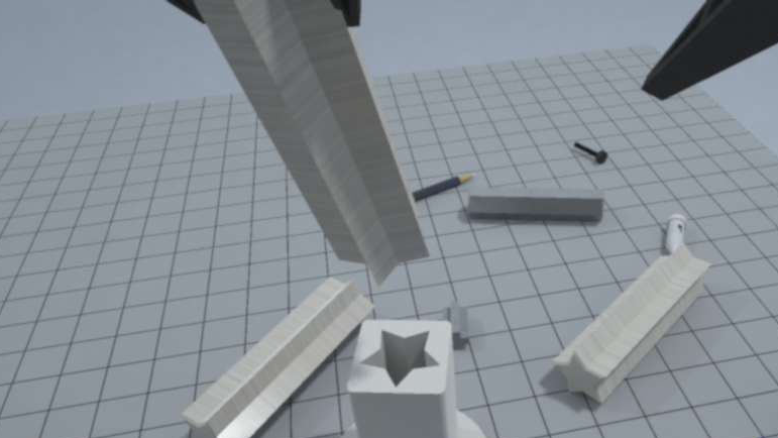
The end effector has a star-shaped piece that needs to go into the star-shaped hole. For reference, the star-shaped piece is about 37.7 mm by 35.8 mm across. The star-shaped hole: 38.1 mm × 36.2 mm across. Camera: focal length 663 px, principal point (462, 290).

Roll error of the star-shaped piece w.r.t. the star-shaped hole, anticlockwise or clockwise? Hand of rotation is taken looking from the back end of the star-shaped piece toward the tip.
Clockwise

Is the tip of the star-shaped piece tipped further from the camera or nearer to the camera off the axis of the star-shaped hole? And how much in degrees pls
14° further

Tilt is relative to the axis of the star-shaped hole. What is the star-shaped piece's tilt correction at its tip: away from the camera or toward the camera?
The tip needs 14° toward the camera.

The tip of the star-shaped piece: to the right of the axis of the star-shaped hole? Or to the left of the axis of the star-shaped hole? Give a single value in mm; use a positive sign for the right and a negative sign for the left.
0

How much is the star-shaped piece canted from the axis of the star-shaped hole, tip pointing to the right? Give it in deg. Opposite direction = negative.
10

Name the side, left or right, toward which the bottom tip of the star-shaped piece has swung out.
right
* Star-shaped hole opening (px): (401, 354)
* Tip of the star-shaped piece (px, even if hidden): (386, 247)
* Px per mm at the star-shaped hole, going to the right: 2.2
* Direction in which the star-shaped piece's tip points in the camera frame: [0.17, 0.53, 0.83]
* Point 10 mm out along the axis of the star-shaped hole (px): (399, 339)
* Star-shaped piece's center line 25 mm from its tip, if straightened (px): (379, 195)
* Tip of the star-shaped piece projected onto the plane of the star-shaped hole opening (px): (401, 354)
